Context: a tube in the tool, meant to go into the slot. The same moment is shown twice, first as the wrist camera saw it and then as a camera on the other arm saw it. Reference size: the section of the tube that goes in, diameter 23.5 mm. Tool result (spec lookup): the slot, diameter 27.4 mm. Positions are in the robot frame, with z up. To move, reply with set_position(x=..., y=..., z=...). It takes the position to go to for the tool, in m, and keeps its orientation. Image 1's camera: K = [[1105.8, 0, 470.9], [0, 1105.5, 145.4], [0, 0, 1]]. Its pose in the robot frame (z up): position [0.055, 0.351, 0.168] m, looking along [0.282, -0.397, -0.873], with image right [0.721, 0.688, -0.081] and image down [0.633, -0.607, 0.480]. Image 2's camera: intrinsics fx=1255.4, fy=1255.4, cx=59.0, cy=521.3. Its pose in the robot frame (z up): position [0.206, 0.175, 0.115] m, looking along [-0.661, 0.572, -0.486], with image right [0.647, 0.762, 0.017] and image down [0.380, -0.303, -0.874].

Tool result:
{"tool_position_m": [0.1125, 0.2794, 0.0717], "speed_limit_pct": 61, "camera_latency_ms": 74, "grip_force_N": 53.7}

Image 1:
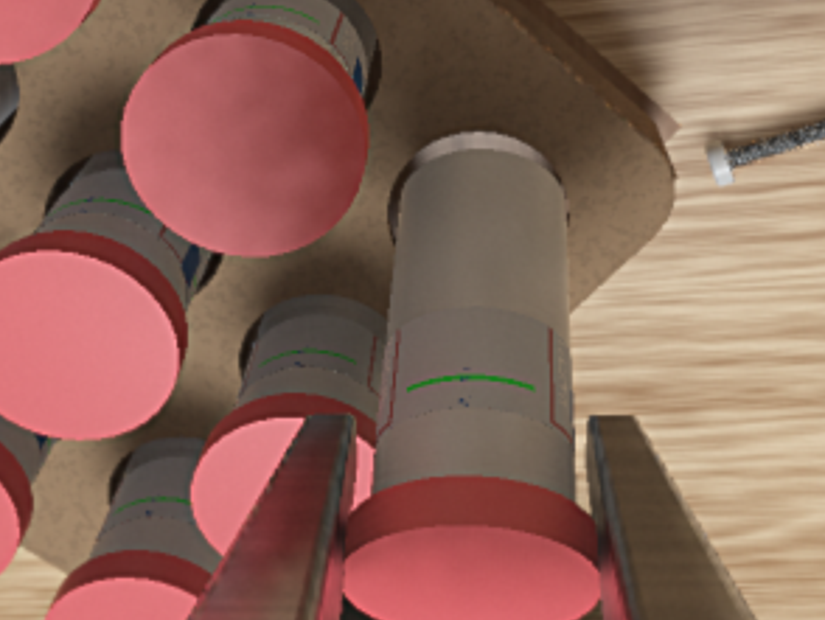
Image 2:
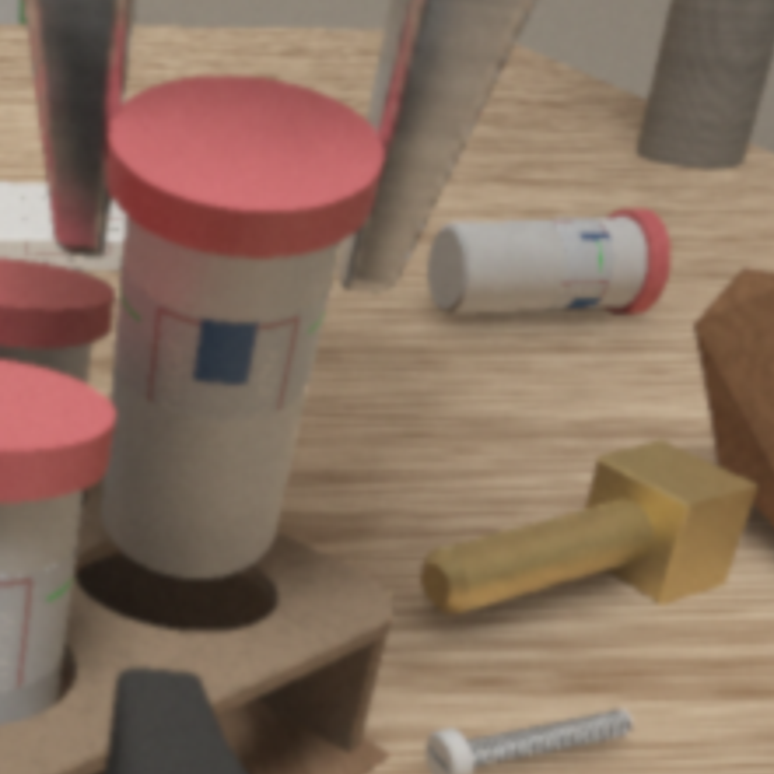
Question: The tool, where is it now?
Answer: [0.1125, 0.2794, 0.0717]

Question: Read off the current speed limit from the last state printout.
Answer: 61%
